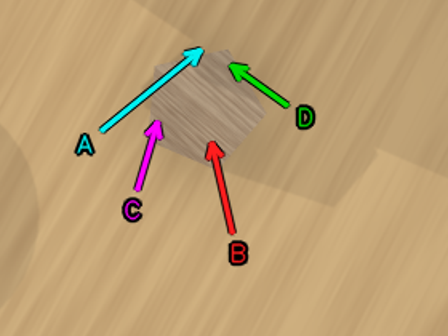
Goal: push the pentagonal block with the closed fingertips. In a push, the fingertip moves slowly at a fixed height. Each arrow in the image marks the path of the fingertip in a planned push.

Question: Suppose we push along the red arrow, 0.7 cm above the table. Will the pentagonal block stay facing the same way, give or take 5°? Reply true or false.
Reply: true
